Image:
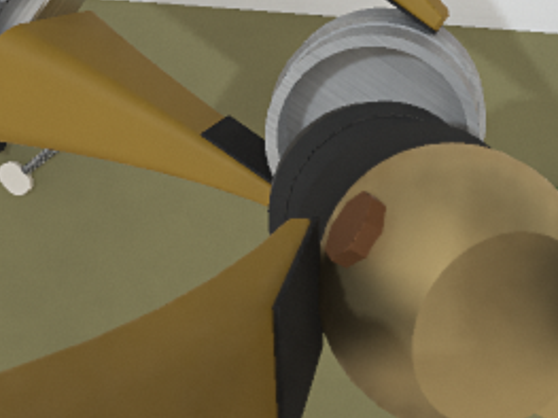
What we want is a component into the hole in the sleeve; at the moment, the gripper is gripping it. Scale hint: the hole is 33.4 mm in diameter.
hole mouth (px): (373, 139)
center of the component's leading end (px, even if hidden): (362, 190)
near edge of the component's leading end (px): (383, 106)
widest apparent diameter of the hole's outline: 192 px
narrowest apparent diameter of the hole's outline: 181 px
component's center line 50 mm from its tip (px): (486, 308)
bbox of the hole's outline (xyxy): [276, 46, 468, 228]
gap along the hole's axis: 16 mm
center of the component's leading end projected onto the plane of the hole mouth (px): (371, 160)
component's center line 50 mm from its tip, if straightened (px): (314, 351)
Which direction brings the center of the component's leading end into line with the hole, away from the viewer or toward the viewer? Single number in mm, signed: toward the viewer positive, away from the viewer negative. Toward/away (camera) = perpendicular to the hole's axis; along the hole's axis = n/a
4
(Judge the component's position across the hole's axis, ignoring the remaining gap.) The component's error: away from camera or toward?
Away from the camera.
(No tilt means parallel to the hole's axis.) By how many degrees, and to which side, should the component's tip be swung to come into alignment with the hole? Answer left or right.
20 degrees, right
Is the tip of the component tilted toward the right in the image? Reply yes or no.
no
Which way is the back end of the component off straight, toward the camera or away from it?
Toward the camera, by 9°.
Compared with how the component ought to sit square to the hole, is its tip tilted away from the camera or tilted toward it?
Away from the camera
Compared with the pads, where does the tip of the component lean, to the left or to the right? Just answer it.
left
